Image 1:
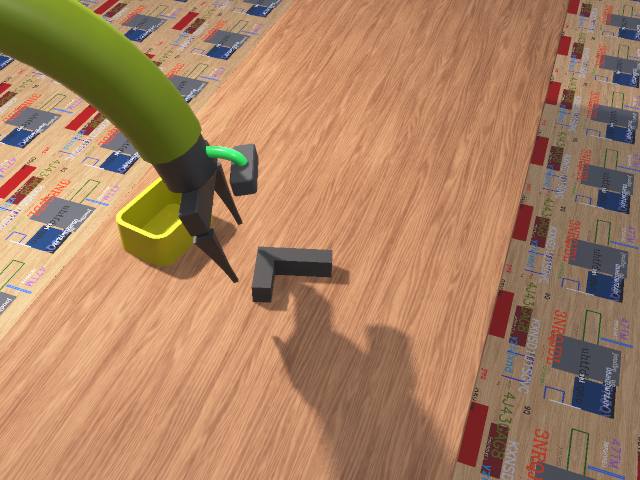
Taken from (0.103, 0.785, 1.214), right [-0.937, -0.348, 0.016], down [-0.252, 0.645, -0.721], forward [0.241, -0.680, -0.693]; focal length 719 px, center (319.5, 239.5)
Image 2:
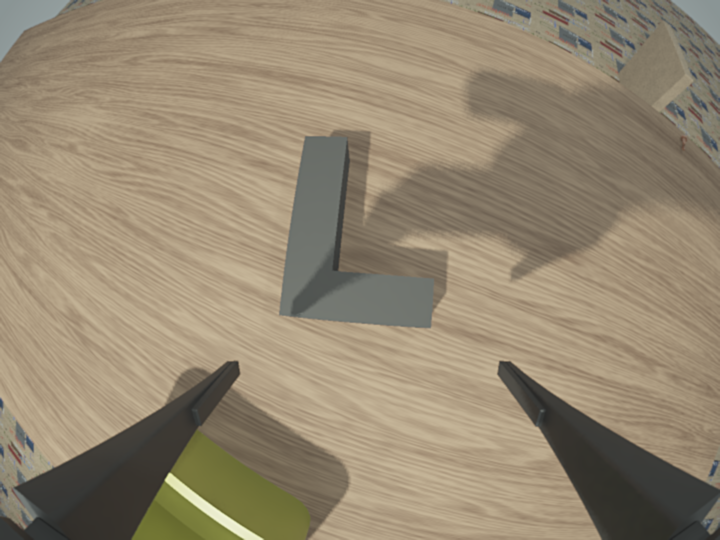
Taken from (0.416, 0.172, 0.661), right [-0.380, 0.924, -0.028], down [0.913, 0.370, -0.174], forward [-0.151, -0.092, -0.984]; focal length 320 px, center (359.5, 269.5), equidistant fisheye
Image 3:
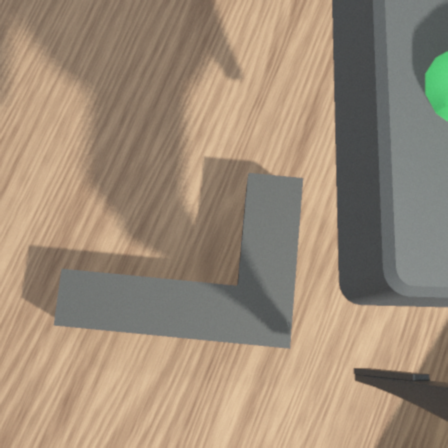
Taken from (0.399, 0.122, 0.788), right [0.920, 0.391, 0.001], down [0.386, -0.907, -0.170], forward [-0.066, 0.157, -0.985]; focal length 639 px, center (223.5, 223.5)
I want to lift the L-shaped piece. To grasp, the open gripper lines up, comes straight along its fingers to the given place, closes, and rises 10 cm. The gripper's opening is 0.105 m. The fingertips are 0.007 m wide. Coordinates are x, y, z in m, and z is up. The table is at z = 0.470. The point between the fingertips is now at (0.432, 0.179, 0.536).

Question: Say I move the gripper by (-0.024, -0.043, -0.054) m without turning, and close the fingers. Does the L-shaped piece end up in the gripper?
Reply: No.

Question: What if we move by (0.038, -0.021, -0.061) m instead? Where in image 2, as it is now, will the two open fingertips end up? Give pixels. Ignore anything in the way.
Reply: (229, 394) and (401, 402)

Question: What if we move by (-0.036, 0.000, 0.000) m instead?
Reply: (272, 286) and (524, 285)

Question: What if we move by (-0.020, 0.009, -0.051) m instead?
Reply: (302, 330) and (487, 328)

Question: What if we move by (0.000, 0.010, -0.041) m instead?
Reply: (287, 366) and (484, 364)

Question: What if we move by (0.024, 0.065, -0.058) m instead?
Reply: (365, 436) and (532, 422)
